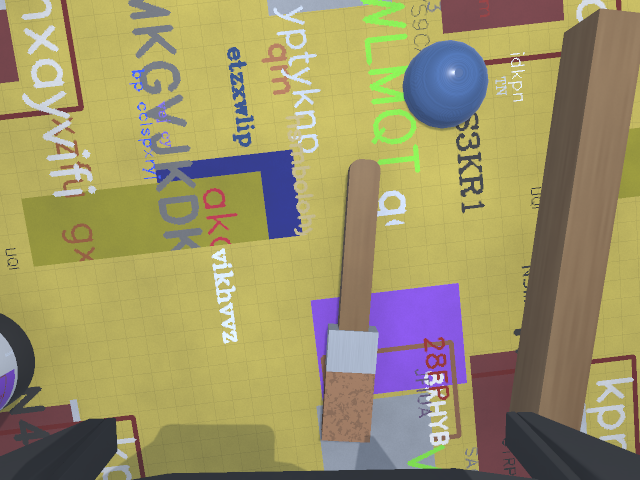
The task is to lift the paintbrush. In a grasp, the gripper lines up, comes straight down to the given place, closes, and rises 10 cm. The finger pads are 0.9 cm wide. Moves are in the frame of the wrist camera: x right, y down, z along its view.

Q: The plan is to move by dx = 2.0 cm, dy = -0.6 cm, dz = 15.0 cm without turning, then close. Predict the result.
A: It's held firmly, and lifts cleanly.
